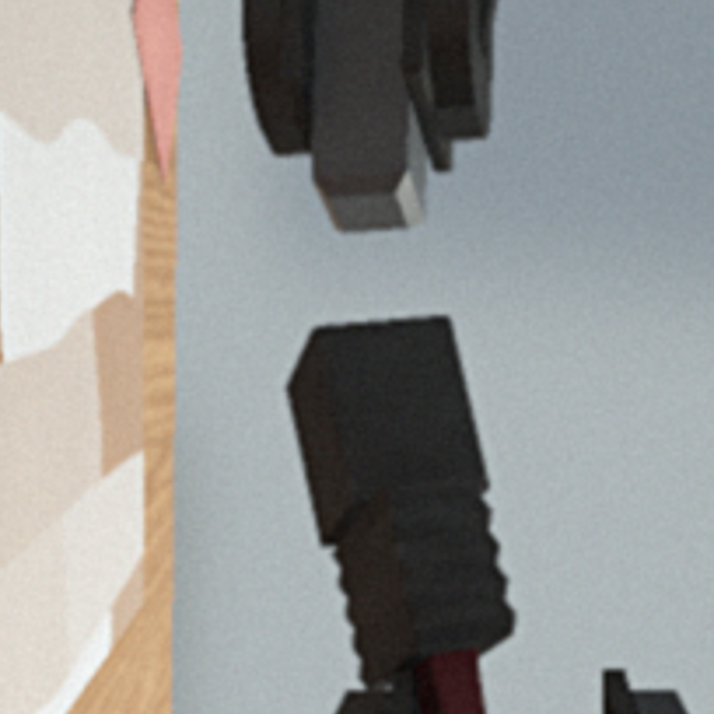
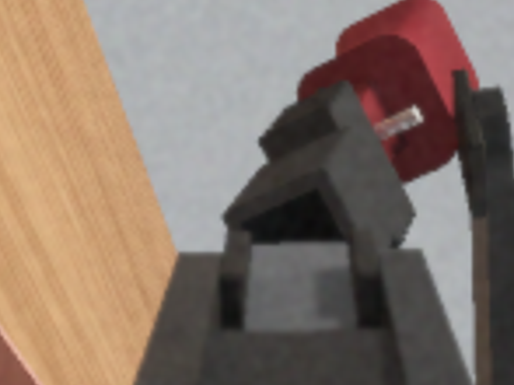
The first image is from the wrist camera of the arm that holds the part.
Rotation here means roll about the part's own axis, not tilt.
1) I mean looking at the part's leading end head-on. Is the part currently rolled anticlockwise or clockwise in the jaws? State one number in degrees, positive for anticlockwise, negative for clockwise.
21
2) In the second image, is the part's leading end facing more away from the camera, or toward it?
Toward
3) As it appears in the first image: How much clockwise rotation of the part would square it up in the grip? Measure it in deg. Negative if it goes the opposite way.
-21
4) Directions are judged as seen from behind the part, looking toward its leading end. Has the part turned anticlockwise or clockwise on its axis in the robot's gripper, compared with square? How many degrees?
21° clockwise
